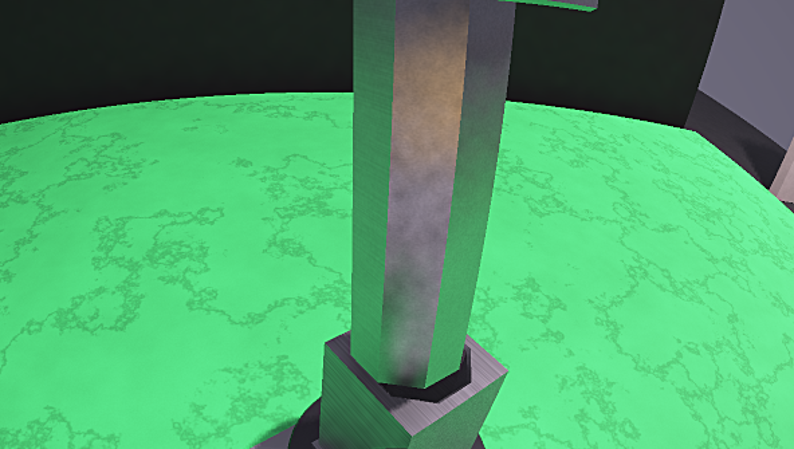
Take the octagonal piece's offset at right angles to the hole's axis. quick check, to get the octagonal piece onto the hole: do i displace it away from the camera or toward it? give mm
away from the camera, 5 mm
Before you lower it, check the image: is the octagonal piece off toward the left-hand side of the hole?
Yes
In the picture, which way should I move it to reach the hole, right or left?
right
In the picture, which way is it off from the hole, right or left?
left
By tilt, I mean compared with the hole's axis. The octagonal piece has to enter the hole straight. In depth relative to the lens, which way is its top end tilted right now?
Away from the lens
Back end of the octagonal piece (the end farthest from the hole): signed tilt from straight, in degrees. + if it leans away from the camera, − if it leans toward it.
3°
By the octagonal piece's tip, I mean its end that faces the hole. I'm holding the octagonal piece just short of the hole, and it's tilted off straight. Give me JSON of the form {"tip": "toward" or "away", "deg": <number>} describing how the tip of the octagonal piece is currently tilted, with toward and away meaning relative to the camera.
{"tip": "toward", "deg": 3}
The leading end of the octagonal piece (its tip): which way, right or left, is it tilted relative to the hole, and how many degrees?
Right, 5°
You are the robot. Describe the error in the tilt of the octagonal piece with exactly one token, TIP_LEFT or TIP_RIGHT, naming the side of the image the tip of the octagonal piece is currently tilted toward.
TIP_RIGHT
